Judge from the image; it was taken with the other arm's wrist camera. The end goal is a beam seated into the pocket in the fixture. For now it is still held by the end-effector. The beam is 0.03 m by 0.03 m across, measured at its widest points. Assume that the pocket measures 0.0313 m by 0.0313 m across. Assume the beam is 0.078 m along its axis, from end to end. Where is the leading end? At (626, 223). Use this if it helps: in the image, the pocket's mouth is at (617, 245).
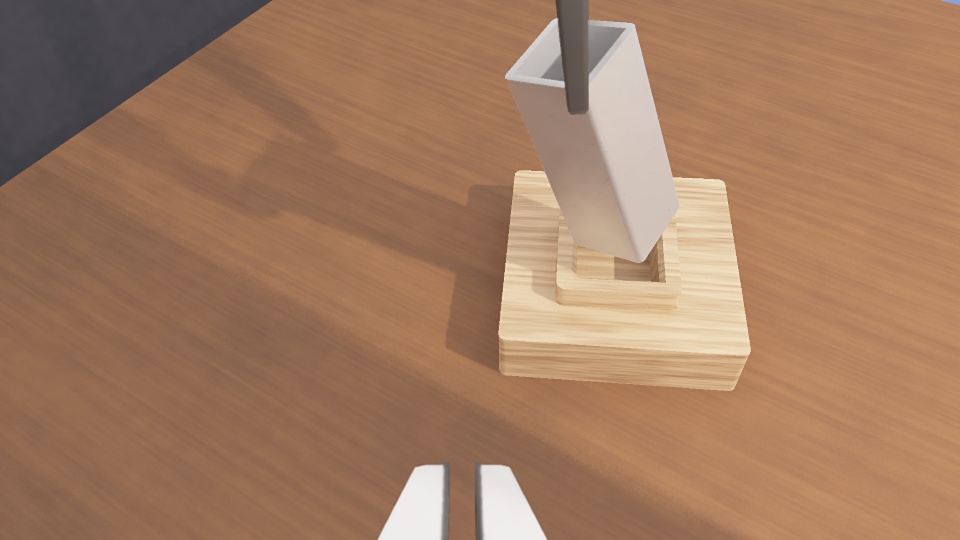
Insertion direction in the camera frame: [0.03, 0.64, 0.77]
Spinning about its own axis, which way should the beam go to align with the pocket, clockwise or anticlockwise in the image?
It should go anticlockwise.
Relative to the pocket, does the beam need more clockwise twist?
No.
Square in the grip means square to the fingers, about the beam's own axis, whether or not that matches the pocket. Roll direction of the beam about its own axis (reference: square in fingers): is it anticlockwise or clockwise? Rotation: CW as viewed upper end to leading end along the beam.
Clockwise
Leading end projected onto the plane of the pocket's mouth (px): (620, 255)
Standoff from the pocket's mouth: 18.0 mm
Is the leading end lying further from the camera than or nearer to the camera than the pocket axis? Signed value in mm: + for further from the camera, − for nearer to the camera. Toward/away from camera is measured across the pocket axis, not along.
-4.9
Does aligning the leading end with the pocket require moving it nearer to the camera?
No
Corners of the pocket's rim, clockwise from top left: (578, 214), (656, 218), (660, 278), (576, 274)
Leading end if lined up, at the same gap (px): (623, 213)
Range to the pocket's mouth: 29.9 cm
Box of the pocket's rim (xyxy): [576, 214, 660, 278]
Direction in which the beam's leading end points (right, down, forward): [0.36, 0.62, 0.70]
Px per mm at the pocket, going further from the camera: 1.9
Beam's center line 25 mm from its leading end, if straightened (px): (634, 173)
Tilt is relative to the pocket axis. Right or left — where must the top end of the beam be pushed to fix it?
It must be pushed to the right.
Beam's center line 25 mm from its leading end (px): (610, 176)
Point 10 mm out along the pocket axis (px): (620, 228)
